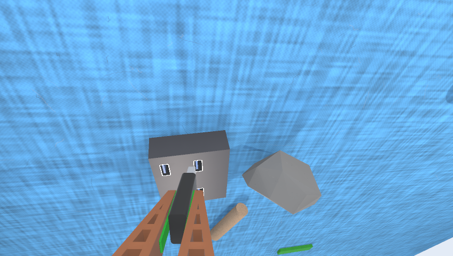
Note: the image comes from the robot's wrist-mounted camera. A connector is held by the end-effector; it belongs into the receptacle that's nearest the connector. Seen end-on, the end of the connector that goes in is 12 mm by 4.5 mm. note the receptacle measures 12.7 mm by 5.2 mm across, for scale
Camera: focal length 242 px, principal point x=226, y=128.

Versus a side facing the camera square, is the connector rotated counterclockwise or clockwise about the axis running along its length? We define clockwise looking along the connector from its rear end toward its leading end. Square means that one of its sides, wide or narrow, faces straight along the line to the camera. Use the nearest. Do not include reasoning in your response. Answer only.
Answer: counterclockwise
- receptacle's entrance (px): x=198, y=166
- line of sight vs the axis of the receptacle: 54.9°
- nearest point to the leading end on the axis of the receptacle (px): x=199, y=178
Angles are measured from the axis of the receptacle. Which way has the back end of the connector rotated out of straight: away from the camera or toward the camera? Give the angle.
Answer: Toward the camera, 26.7°
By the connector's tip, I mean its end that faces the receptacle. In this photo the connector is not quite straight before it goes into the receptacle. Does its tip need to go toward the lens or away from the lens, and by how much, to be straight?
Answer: Toward the lens, 26.7°
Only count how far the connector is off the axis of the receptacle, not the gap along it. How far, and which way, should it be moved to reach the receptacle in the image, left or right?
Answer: 4.5 mm right
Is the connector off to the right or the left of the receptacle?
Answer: It's off to the left.
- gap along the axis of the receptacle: 0.0104 m
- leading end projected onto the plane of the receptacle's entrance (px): x=191, y=161
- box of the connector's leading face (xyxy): [188, 166, 196, 182]
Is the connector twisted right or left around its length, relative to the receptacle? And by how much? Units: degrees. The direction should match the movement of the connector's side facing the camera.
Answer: 0.0°
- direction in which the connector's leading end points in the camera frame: [0.00, -0.34, 0.94]
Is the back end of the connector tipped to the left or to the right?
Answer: left
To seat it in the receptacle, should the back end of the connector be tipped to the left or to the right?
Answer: right
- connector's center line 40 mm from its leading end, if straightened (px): x=198, y=237
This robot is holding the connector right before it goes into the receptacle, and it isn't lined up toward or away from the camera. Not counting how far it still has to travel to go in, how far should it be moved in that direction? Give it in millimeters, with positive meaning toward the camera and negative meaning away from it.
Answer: -6.0 mm
